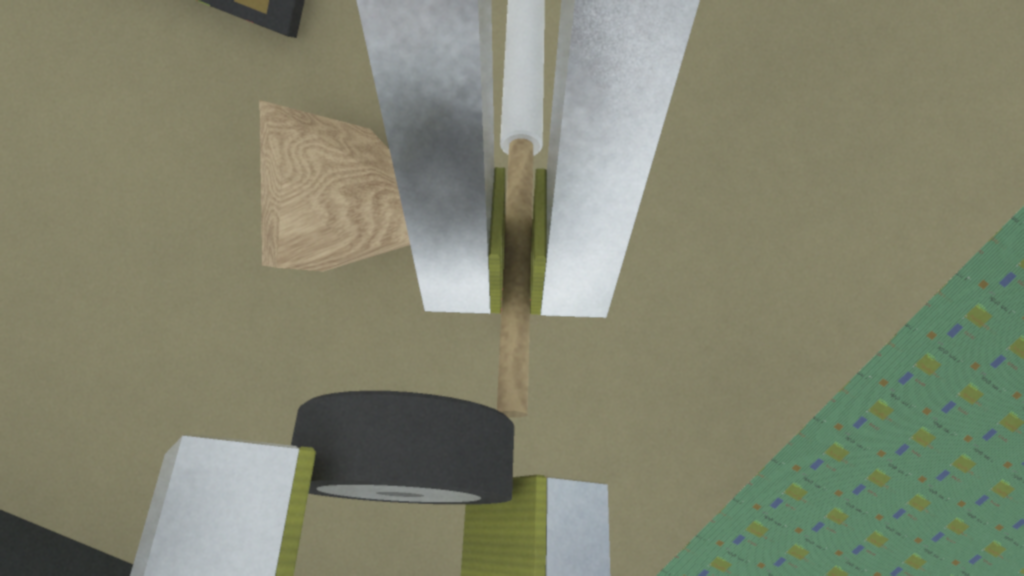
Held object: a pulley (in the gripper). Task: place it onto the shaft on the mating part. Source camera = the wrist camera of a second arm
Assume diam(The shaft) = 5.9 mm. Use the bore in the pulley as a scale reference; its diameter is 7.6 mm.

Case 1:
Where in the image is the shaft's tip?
(512, 414)

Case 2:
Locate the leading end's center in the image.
(409, 417)

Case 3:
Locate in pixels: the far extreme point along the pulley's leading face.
(416, 436)

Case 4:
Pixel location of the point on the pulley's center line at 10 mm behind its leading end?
(402, 480)

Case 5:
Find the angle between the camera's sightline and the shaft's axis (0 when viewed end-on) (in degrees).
78

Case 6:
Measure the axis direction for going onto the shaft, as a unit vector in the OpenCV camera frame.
[0.03, -0.91, 0.42]

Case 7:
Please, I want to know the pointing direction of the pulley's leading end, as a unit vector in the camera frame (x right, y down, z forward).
[0.04, -0.90, 0.43]

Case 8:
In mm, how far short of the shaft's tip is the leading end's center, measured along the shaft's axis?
3.7 mm

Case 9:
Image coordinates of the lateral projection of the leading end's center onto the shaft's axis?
(511, 434)

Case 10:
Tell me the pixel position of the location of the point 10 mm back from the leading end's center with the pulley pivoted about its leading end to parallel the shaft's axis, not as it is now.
(402, 480)

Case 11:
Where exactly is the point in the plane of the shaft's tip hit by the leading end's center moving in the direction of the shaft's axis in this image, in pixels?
(411, 395)

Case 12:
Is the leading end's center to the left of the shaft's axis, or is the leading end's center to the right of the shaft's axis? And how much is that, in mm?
18.1 mm left

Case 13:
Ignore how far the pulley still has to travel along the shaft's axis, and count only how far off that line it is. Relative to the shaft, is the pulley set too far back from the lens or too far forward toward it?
Too far forward toward the lens, 10.9 mm.

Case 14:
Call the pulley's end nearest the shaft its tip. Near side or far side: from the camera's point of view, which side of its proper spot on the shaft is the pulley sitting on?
Near side

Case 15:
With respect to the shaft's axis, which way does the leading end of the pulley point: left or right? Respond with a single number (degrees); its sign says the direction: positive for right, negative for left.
0
